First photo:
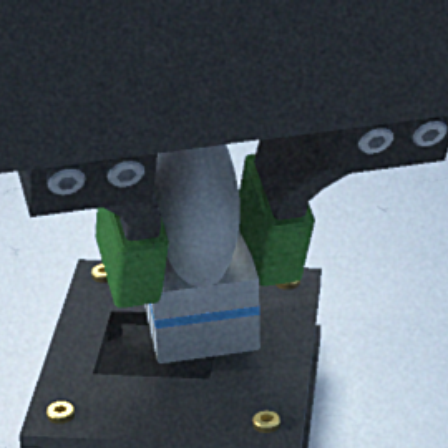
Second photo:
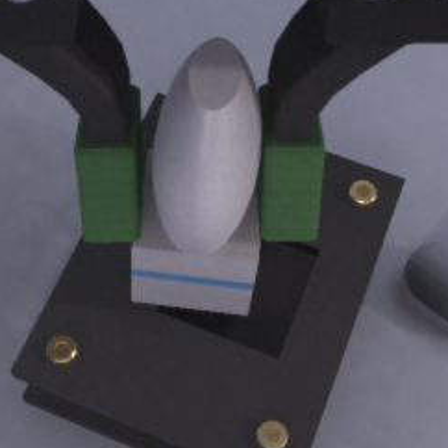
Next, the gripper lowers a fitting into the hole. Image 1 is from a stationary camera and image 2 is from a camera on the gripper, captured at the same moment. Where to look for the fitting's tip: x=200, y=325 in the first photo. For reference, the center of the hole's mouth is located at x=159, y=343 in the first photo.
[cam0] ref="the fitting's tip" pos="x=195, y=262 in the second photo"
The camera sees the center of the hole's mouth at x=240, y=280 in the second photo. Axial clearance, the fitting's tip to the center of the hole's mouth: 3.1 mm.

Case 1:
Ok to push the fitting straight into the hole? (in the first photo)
No. Tilt the fitting's top 7 degrees further from the camera, pivoting on its lower end. Turn it 16 degrees clockwise, as seen from its top. Shift the fitting 7 mm to the left. Then push it straight in.
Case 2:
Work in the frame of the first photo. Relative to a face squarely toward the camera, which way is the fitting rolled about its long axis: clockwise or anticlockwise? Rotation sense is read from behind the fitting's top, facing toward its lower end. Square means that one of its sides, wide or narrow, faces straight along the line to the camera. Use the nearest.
Anticlockwise
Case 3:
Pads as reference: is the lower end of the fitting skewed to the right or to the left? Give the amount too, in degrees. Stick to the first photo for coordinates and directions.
Right, 4 degrees
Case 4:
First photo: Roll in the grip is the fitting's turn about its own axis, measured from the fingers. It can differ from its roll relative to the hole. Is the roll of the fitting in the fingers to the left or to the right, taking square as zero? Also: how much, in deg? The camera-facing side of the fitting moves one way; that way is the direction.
Left, 6 degrees
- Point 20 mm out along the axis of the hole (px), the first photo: x=153, y=238
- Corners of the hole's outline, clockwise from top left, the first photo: x=111, y=310, x=222, y=315, x=209, y=379, x=92, y=374
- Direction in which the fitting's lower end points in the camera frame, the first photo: [0.01, 0.74, 0.68]
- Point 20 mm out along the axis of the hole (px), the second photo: x=249, y=216
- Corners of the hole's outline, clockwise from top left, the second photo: x=205, y=207, x=320, y=249, x=278, y=359, x=157, y=311
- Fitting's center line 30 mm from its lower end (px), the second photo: x=209, y=129
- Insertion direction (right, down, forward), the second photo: [-0.01, 0.49, 0.87]
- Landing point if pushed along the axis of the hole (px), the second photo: x=195, y=270
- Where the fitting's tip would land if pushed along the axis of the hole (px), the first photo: x=201, y=341
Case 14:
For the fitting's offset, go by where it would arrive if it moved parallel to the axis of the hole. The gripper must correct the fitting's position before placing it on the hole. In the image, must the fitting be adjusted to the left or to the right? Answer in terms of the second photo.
To the right
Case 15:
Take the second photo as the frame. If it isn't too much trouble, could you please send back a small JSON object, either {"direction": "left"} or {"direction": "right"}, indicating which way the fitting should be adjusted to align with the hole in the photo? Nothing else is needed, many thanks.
{"direction": "right"}
